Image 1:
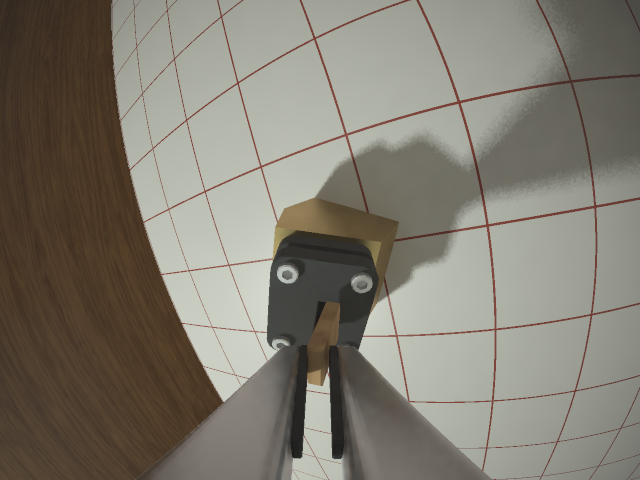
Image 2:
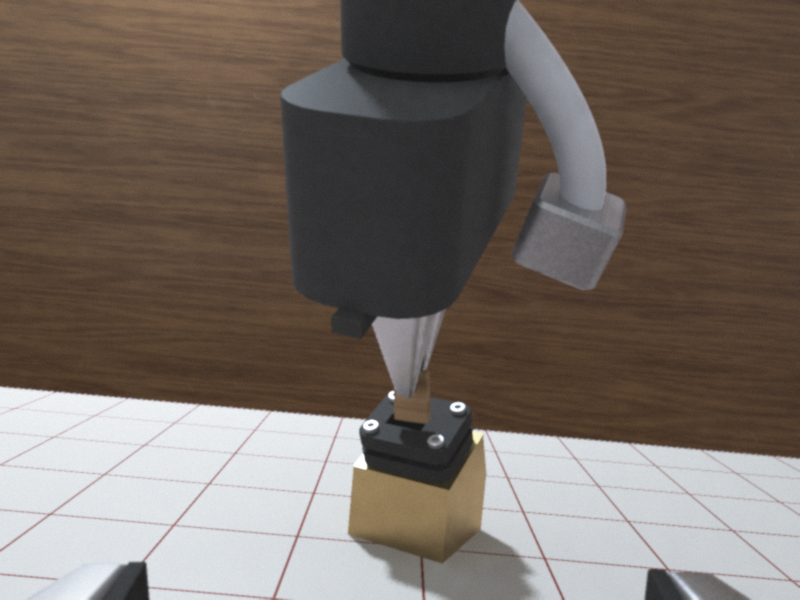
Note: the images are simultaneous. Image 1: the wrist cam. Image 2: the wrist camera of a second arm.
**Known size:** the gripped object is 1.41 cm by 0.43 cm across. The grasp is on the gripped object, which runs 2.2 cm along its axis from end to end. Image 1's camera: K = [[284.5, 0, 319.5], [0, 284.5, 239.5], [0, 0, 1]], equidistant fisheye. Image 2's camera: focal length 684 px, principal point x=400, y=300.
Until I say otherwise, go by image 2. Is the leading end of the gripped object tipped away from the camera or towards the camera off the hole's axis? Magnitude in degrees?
towards, 11 degrees
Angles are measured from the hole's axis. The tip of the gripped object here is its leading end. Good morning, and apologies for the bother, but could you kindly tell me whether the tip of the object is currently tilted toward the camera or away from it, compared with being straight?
Toward
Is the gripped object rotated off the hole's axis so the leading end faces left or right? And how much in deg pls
left, 6 degrees
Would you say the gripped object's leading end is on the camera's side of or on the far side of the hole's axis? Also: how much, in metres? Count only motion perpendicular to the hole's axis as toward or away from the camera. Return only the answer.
camera's side, 0.0038 m
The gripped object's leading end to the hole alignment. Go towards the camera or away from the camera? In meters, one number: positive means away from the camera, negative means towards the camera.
0.0038
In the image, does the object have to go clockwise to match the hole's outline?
Yes.
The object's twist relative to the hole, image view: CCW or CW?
CCW
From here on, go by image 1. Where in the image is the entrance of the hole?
x=325, y=322
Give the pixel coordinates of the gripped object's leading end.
x=332, y=319
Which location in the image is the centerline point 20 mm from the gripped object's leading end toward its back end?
x=316, y=364
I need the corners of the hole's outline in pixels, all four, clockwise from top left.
x=319, y=302, x=338, y=304, x=330, y=340, x=313, y=338
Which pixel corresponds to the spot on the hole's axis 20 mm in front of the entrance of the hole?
x=324, y=367
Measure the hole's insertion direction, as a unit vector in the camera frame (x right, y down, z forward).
[0.03, -0.40, 0.92]
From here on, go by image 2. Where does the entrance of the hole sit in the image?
x=406, y=422
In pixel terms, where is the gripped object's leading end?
x=412, y=420
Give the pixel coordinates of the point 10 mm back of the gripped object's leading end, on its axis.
x=412, y=397
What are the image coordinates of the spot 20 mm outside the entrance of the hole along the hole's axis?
x=400, y=382
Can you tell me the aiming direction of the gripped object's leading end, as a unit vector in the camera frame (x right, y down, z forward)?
[0.02, 0.96, 0.26]
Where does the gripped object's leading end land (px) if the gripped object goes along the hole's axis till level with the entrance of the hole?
x=413, y=426
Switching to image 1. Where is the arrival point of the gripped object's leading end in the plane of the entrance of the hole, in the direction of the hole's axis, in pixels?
x=332, y=313
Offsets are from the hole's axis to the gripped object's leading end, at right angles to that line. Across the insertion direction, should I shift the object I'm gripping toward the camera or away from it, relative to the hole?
I should shift it away from the camera.
